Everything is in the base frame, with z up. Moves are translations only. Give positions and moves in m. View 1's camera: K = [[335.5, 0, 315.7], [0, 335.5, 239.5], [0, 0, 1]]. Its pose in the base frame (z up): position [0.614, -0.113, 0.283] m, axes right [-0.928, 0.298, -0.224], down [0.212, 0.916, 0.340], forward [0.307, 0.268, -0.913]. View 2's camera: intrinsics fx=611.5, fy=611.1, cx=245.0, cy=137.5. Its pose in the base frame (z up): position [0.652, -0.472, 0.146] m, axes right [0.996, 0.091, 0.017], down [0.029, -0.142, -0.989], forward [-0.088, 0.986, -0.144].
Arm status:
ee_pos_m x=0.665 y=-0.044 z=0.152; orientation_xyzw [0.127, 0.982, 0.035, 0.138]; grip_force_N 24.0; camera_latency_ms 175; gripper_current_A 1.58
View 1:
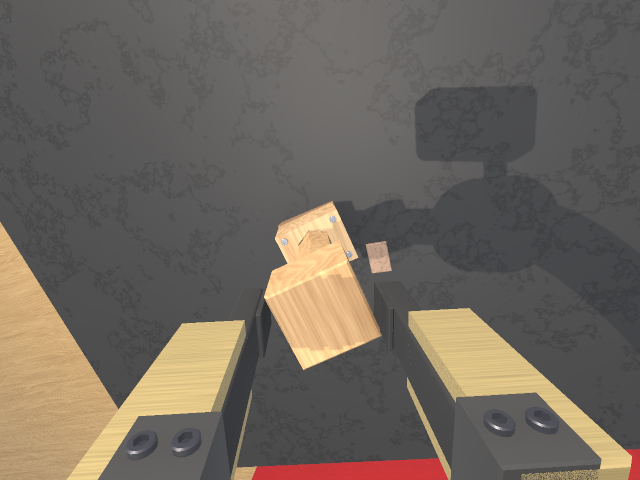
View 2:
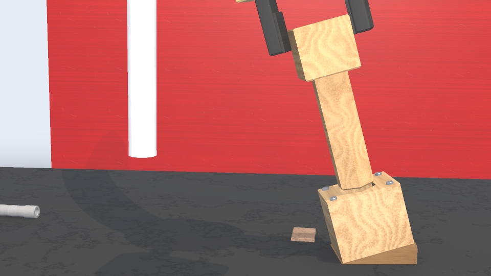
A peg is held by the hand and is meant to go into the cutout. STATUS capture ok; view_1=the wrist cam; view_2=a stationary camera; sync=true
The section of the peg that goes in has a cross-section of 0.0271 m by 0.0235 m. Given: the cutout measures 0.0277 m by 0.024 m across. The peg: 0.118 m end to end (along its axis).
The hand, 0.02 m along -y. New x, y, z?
x=0.665 y=-0.064 z=0.152
